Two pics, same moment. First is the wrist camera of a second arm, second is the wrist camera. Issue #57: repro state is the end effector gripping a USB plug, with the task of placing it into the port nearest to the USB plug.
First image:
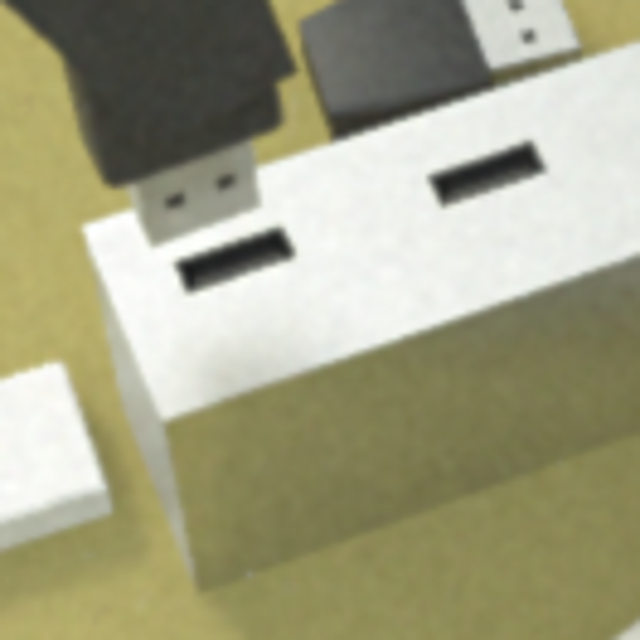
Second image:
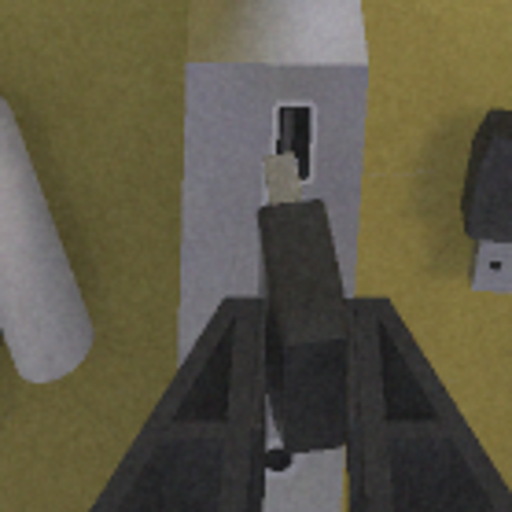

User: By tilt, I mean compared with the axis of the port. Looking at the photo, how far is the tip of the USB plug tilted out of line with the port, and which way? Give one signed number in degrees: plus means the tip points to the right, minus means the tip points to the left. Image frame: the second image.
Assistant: -6°

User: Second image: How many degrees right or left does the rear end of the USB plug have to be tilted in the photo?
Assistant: 6° left.

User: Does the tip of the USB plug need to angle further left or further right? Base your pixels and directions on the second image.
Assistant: Further right

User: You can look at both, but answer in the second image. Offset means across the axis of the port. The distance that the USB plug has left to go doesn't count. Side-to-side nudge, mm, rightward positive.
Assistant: 2.5 mm

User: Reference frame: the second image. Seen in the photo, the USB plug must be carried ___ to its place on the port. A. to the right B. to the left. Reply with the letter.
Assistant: A

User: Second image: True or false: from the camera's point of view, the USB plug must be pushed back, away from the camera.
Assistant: True

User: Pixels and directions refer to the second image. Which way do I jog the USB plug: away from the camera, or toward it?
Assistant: away
